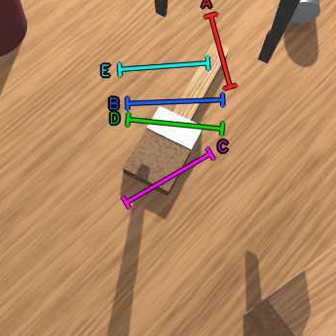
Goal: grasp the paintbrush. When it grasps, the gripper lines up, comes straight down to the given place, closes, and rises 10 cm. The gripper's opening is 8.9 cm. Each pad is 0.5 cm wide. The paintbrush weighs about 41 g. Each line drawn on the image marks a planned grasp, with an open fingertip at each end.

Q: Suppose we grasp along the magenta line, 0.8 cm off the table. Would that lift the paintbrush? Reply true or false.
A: false
